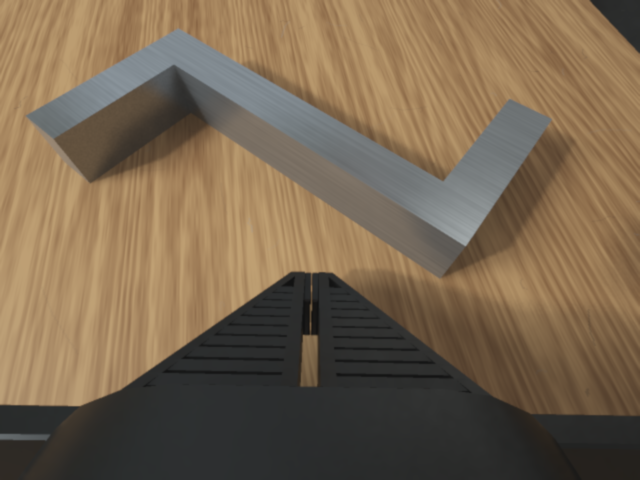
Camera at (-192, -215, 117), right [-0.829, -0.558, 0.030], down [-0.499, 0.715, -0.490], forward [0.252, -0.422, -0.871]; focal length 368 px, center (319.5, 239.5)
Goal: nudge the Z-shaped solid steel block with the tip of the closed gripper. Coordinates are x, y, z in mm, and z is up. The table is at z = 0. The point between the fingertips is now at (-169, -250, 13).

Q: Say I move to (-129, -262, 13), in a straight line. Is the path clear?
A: Yes.

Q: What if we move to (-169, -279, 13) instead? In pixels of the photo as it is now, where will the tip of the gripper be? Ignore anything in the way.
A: (362, 220)

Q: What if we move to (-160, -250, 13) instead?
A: (287, 271)

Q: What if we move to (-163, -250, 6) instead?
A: (296, 286)
